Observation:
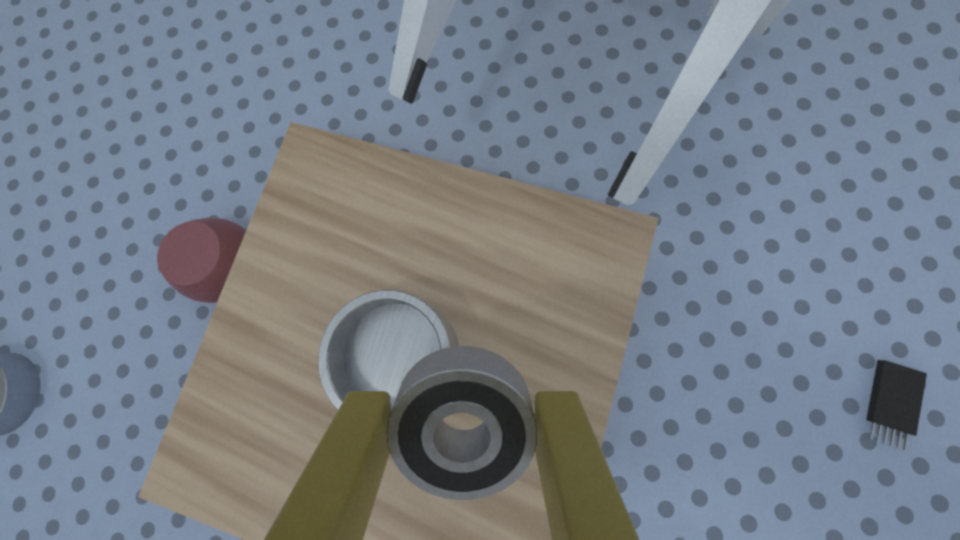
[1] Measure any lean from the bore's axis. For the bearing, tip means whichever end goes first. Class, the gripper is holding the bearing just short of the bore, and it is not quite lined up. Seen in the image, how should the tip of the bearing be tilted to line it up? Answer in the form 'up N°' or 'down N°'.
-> down 24.7°
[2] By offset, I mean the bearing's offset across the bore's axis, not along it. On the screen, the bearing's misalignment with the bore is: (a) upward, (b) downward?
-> (b) downward
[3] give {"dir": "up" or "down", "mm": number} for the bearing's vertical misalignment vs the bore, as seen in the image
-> {"dir": "down", "mm": 13.7}
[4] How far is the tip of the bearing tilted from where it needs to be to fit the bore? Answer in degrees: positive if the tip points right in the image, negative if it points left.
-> -3.8°
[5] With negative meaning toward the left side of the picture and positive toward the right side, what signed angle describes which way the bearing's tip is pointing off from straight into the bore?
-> -3.8°
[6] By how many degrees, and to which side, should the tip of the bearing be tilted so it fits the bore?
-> 3.8° to the right
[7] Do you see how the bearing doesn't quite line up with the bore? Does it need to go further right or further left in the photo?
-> It needs to go further left.
